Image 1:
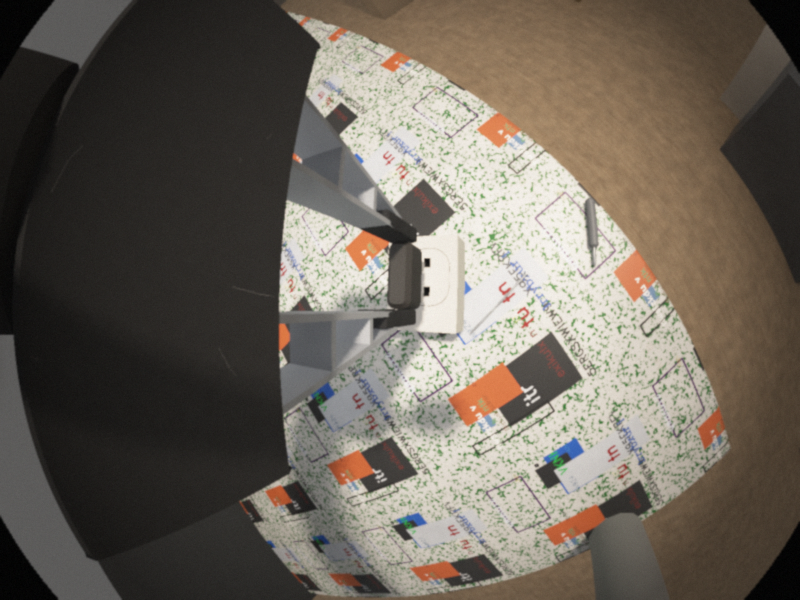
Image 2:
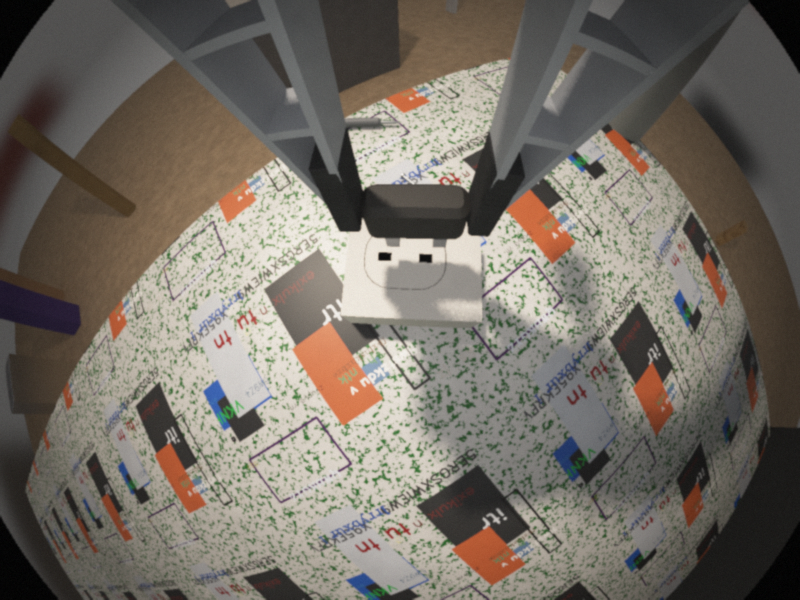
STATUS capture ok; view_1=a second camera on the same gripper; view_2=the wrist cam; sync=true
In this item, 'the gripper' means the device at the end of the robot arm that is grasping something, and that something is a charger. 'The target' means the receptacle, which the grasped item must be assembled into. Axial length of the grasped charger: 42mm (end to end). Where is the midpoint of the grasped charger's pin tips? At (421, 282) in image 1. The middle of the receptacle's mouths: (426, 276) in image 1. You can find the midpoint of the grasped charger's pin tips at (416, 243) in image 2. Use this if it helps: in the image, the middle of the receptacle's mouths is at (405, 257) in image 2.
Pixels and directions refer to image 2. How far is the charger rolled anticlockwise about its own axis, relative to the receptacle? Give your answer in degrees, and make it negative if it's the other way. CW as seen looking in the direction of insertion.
1
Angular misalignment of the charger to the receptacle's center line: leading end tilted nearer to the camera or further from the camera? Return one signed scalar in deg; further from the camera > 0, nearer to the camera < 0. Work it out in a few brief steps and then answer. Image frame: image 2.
If it were straight, the charger would be seen about 24° from end-on
It's seen about 24° from end-on
Its rear end leans 24 - 24 = 0°
=> 0
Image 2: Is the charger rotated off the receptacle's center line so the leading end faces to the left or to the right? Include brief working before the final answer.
Leading end at (416, 243)
30 mm back along its center line: (415, 212)
If it were straight, that would be at (418, 213)
The difference has a component of 3.3 px to the left
At about 2.58 px/mm, that's 3.3 / 2.58 = 1.3 mm
Its rear end leans asin(1.3 / 30) = 2° that way, so its leading end points to the right
=> right
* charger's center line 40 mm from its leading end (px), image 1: (398, 273)
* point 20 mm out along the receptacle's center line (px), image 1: (417, 274)
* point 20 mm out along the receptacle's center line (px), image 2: (404, 242)
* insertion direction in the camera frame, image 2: [0.02, 0.22, 0.98]
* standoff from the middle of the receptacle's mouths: 15.8 mm
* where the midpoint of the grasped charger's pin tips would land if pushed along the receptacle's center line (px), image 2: (415, 255)
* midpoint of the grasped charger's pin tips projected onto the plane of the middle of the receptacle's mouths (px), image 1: (428, 284)
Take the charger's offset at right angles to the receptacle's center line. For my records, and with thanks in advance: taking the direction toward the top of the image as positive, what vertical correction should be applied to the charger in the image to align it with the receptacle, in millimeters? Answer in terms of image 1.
+4.9 mm
